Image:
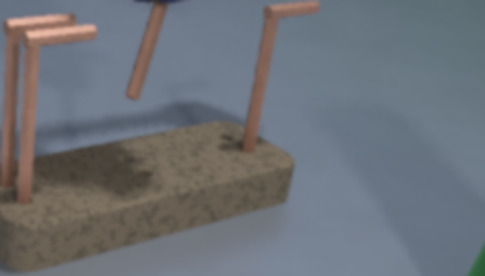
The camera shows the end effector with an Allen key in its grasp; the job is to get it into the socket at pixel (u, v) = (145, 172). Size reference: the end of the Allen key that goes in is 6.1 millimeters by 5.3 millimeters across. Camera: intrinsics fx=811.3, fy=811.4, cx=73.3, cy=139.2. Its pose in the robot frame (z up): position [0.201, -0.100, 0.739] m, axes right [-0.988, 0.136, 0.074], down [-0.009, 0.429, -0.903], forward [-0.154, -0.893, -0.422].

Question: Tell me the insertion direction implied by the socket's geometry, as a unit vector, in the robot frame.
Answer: [0.00, 0.00, -1.00]
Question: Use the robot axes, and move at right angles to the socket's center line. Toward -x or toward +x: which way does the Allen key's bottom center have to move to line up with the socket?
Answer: -x
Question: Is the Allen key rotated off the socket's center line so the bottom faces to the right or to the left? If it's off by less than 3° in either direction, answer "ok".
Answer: Left
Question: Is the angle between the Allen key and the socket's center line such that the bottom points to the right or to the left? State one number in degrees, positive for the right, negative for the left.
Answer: -10
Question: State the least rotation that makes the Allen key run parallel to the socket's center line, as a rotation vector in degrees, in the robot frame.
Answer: [-27, 18, 0]
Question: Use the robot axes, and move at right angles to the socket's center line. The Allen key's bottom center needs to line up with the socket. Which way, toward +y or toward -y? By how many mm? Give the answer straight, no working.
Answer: -y, 4.9 mm
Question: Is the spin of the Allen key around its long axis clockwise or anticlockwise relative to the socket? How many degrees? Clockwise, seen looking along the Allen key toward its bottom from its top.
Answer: Can't tell exactly from this view: somewhere between 48° clockwise and 17° anticlockwise. A closer look or another angle would help.
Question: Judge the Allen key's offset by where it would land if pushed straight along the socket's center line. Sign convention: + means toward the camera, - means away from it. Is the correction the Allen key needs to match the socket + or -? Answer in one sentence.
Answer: The correction is -.
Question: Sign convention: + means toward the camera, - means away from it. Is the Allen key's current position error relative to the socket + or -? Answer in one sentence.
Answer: The error is +.
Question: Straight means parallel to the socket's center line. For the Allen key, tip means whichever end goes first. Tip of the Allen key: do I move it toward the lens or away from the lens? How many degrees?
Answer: Away from the lens, 31°
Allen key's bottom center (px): (131, 98)
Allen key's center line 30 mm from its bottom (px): (153, 28)
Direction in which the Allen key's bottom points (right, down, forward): [-0.30, 0.95, -0.09]
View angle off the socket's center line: 63°
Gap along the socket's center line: 36.2 mm
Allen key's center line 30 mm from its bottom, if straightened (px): (139, 26)
